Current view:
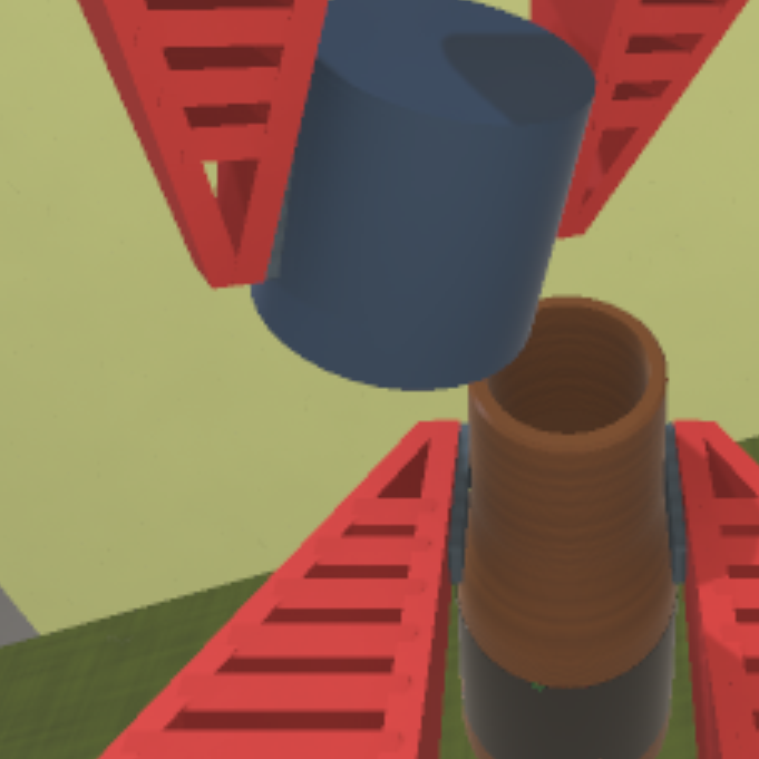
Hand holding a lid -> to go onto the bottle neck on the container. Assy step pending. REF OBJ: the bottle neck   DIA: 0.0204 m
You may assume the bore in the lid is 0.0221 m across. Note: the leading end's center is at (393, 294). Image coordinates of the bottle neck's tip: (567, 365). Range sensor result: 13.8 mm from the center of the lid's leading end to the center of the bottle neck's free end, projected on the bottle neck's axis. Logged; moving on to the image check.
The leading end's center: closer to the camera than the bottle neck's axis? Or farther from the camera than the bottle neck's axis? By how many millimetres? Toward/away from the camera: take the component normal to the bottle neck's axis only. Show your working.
Leading end at (393, 294), bottle neck at (567, 365)
Gap along the axis ≈ 13.8 mm
Pushed straight on, it lands at (400, 405)
Its miss has a component of 28.6 px closer to the camera
Scale that way ≈ 7.95 px/mm
Offset = 28.6 / 7.95 = 3.6 mm
Answer: 3.6 mm closer
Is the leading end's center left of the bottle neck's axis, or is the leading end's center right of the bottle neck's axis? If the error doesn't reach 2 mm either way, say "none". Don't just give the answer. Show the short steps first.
Leading end at (393, 294), bottle neck at (567, 365)
Gap along the axis ≈ 13.8 mm
Pushed straight on, it lands at (400, 405)
Its miss has a component of 168.4 px left
Scale that way ≈ 10.07 px/mm
Offset = 168.4 / 10.07 = 16.7 mm
Answer: left
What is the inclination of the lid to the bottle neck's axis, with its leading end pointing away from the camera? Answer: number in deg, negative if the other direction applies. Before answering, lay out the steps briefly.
If it were straight, the lid would be seen about 48° from end-on
It's seen about 56° from end-on
Its back end leans 56 - 48 = 8° farther from the camera, so its leading end points closer to the camera
Answer: -8
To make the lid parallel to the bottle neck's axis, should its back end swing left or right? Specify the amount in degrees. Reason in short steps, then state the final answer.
Leading end at (393, 294)
20 mm back along its center line: (439, 101)
If it were straight, that would be at (381, 113)
The difference has a component of 57.0 px right
At about 11.35 px/mm, that's 57.0 / 11.35 = 5.0 mm
Its back end leans asin(5.0 / 20) = 14° that way, so its leading end points left
Answer: 14° left
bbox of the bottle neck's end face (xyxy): [471, 296, 663, 446]
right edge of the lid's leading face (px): (530, 317)
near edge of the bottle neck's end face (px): (576, 446)
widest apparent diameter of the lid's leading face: 285 px
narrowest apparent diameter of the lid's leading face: 172 px
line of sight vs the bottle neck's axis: 45°
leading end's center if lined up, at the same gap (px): (567, 257)
